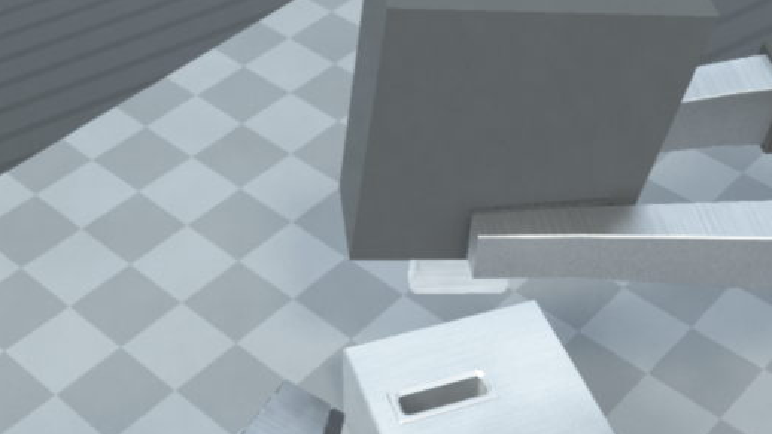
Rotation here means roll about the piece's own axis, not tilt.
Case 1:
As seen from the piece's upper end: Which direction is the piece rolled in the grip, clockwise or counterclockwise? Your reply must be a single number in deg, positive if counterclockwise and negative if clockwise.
0

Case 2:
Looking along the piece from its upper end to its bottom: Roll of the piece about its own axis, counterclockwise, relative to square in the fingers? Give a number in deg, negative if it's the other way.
0
